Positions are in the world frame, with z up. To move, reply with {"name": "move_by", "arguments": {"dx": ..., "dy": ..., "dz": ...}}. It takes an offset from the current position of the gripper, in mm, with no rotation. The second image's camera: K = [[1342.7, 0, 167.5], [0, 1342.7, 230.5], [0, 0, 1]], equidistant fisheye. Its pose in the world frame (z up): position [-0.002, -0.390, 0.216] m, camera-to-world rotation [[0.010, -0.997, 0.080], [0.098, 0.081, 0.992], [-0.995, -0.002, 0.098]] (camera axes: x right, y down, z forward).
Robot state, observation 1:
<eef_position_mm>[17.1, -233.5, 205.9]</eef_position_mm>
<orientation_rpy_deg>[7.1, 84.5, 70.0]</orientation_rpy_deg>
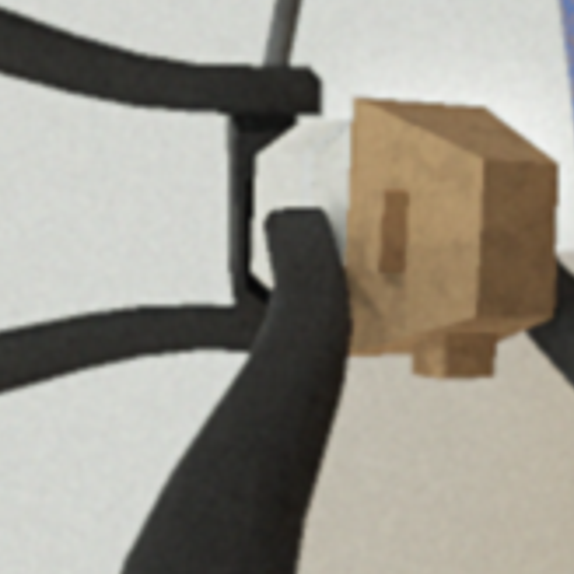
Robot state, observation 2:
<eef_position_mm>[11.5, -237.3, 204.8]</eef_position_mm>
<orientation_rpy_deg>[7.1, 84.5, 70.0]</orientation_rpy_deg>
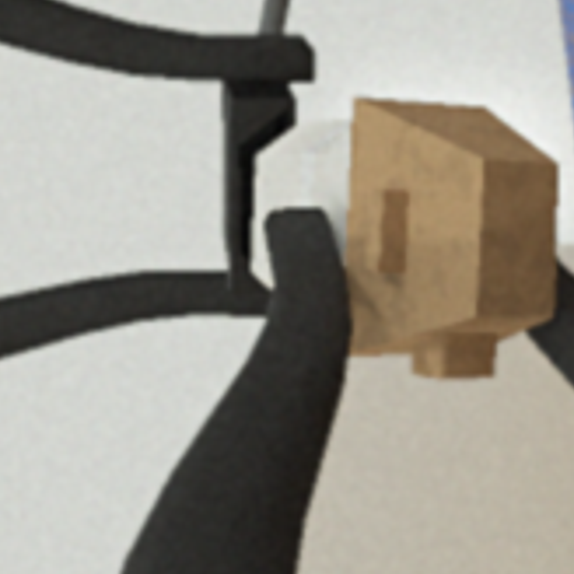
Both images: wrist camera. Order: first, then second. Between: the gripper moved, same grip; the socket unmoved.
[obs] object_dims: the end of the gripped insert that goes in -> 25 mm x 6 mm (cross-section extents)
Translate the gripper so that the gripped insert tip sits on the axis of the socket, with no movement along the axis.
{"name": "move_by", "arguments": {"dx": -2.0, "dy": 0.7, "dz": 0.4}}
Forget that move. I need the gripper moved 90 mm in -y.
{"name": "move_by", "arguments": {"dx": 0.0, "dy": -90.0, "dz": 0.0}}
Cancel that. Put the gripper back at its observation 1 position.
{"name": "move_by", "arguments": {"dx": 5.6, "dy": 3.8, "dz": 1.1}}
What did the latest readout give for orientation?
[7.1, 84.5, 70.0]
